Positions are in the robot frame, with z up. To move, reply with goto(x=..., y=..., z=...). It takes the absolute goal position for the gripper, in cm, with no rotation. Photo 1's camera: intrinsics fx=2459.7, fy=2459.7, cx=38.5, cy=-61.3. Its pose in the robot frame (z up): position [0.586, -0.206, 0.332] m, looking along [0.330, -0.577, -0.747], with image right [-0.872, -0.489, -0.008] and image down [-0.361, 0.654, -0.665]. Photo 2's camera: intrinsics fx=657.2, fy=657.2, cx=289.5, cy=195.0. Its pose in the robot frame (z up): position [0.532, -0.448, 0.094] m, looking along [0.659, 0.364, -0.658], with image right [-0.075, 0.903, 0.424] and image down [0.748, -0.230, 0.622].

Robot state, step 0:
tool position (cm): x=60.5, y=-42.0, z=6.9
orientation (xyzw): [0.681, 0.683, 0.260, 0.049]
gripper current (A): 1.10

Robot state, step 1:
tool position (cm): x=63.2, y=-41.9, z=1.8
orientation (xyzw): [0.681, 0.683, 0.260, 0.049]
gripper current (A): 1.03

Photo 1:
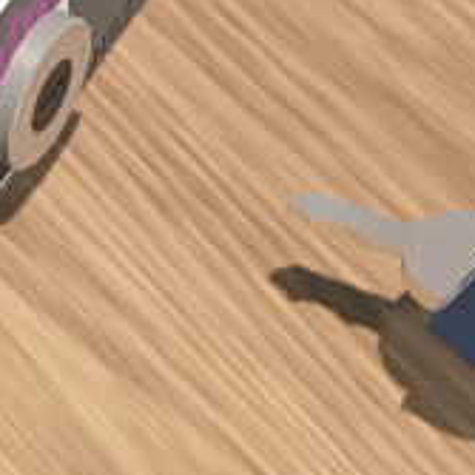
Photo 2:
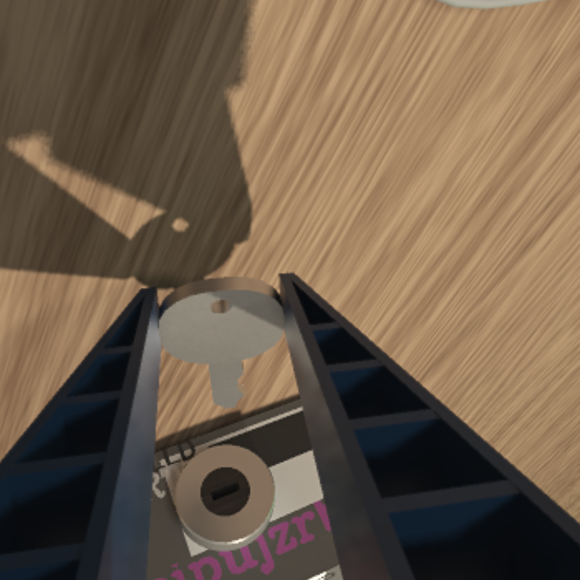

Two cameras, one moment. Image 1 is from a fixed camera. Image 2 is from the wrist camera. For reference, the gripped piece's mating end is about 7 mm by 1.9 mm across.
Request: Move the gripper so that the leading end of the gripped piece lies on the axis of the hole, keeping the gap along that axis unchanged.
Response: goto(x=63.2, y=-41.9, z=1.8)

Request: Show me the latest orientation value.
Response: [0.681, 0.683, 0.260, 0.049]

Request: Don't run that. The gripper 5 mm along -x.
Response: goto(x=62.7, y=-41.9, z=1.8)

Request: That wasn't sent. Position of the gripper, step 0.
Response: x=60.5, y=-42.0, z=6.9
